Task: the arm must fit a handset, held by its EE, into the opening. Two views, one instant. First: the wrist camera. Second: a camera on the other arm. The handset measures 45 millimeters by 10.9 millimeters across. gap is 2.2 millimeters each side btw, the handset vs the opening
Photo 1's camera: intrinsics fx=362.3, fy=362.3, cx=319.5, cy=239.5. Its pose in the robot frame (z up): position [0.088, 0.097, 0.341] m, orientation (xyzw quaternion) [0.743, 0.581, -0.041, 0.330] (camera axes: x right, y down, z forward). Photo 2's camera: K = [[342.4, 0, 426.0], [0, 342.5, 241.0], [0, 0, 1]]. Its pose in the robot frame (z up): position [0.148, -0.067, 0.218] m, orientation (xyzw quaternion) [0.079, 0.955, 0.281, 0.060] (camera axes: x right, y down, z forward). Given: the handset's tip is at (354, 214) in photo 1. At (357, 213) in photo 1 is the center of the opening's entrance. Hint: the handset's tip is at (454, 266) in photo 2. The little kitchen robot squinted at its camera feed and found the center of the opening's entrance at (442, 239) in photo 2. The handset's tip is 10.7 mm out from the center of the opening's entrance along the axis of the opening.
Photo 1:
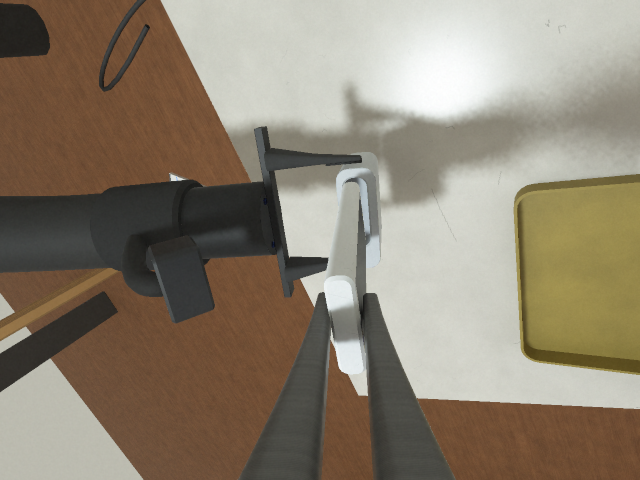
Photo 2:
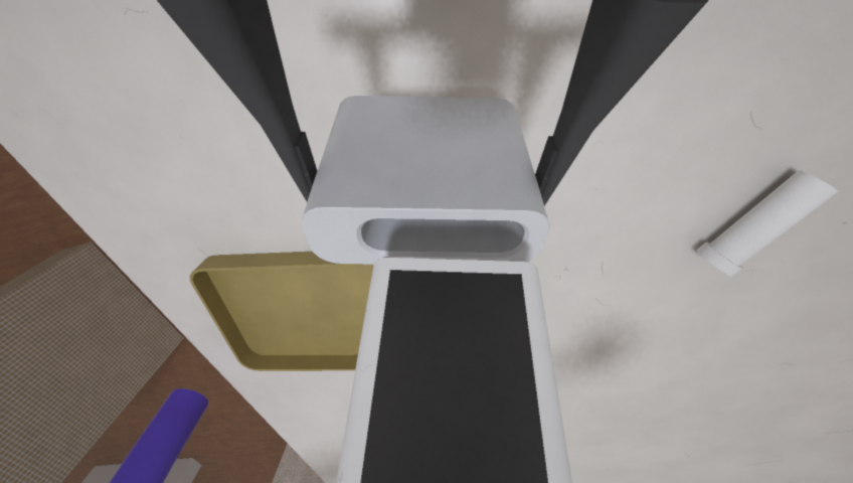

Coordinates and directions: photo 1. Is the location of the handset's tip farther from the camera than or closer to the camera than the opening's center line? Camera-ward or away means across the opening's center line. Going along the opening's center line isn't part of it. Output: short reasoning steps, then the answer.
Photo 1: tip at (354, 214), opening at (357, 213)
Photo 2: tip at (454, 266), opening at (442, 239)
Let g be the gap along the axis, d the offset away from photo 1's camera, and s the offset to the right in photo 1
s ≈ -1.7 mm
In photo 1 it looks 0.9 mm out along the axis: 0.33 g + 0.94 d + 0.01 s = 0.9
In photo 2 it looks 7.8 mm out along the axis: 0.77 g - 0.23 d + 0.6 s = 7.8
Solving: g = 10.6 mm, d = -2.8 mm
Answer: closer
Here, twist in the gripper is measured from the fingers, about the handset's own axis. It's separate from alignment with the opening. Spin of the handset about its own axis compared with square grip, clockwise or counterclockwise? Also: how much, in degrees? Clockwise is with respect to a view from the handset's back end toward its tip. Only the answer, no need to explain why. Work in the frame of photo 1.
8° counterclockwise
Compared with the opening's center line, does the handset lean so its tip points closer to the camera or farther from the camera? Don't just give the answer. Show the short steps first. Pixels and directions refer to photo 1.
If it were straight, the handset would be seen about 20° from end-on
It's seen about 21° from end-on
Its back end leans 21 - 20 = 1° farther from the camera, so its tip points closer to the camera
Answer: closer
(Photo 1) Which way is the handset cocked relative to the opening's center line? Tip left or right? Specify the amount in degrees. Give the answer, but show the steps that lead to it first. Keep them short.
Tip at (354, 214)
50 mm back along its center line: (351, 249)
If it were straight, that would be at (346, 245)
The difference has a component of 5.9 px right
At about 1.91 px/mm, that's 5.9 / 1.91 = 3.1 mm
Its back end leans asin(3.1 / 50) = 4° that way, so its tip points left
Answer: 4° left
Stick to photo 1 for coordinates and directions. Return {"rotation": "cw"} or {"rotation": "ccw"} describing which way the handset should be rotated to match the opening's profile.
{"rotation": "cw"}
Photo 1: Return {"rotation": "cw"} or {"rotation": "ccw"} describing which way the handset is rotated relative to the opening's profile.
{"rotation": "ccw"}
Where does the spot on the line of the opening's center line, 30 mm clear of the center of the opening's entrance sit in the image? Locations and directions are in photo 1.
(353, 230)
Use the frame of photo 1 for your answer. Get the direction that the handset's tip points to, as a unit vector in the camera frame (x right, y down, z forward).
[0.11, -0.43, 0.90]
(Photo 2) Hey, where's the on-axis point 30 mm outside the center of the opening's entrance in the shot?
(445, 332)
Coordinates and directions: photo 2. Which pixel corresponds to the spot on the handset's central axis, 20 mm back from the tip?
(454, 335)
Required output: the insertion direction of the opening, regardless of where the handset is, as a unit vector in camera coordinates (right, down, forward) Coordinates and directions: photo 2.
[0.01, -0.77, 0.63]
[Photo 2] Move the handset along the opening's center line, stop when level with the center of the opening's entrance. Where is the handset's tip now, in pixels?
(453, 237)
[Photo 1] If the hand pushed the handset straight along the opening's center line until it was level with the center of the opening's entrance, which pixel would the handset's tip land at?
(355, 209)
